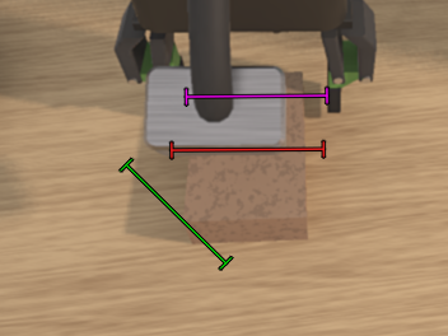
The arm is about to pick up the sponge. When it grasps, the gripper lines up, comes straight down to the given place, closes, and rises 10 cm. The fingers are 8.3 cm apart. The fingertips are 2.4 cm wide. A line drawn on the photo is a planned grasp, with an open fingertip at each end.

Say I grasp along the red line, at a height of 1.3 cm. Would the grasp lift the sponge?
Yes.
